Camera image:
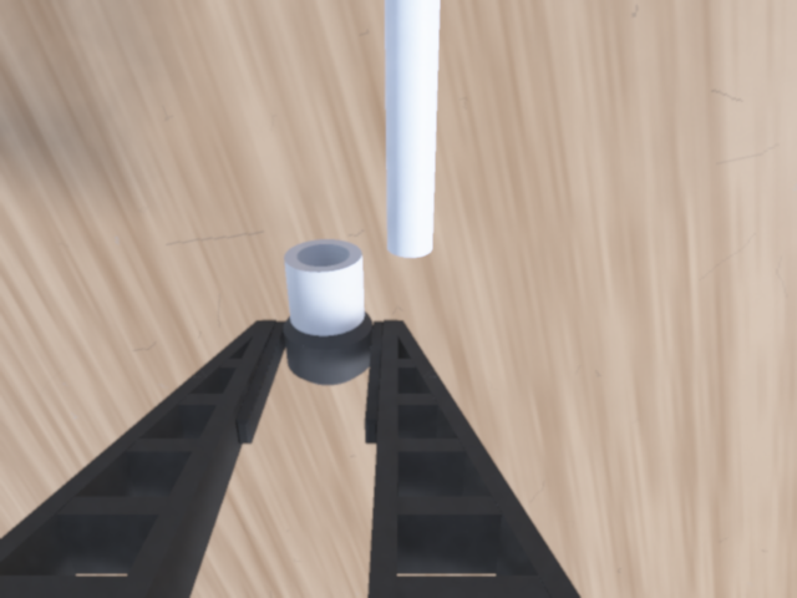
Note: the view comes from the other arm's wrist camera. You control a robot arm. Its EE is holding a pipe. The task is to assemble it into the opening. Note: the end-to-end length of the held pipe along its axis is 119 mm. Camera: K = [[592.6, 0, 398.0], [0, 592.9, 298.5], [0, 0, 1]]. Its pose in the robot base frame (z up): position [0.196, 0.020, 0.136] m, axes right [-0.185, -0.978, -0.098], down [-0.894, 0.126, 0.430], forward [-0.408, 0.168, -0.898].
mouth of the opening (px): (323, 254)
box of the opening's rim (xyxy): [296, 244, 349, 266]
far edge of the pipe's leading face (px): (407, 238)
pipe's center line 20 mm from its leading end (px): (410, 134)
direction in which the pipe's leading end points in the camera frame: [0.00, 0.87, 0.49]
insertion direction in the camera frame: [0.00, 0.87, 0.49]
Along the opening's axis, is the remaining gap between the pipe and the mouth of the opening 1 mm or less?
yes
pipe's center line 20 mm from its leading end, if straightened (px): (410, 134)
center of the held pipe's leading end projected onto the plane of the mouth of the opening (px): (409, 251)
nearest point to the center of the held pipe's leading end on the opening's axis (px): (323, 251)
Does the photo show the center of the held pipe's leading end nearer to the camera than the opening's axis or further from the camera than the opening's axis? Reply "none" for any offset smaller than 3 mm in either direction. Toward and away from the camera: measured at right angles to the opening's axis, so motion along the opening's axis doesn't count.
none
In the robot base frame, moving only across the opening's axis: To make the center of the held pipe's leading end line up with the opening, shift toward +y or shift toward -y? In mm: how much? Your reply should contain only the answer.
+y, 14.8 mm
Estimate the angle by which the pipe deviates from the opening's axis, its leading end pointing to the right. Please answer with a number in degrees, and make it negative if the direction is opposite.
0
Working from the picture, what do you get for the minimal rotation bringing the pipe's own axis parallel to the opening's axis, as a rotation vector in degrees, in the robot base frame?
[0, 0, 0]
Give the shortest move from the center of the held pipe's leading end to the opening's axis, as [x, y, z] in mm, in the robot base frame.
[2.7, 14.8, 3.1]
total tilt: 0°
